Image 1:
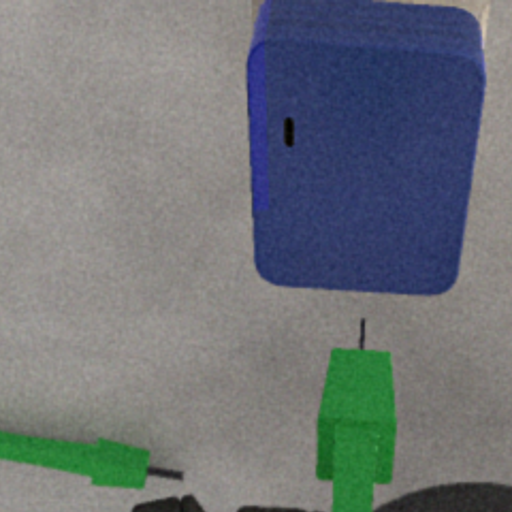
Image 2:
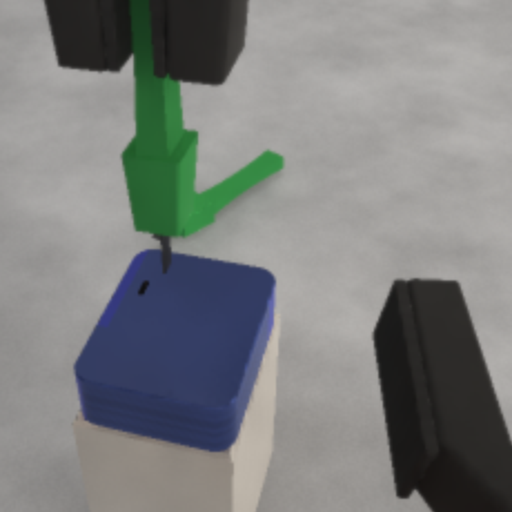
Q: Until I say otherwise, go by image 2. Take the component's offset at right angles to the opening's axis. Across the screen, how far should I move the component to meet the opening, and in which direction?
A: 5.0 mm to the left

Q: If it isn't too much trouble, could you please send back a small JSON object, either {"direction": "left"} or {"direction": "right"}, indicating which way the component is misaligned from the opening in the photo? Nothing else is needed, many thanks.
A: {"direction": "right"}

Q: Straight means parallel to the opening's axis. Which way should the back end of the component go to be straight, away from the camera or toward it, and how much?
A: Toward the camera, 3 degrees.

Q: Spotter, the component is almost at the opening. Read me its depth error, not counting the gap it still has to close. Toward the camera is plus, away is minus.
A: +19.8 mm

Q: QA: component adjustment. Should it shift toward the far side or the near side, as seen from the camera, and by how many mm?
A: Far side, 19.8 mm
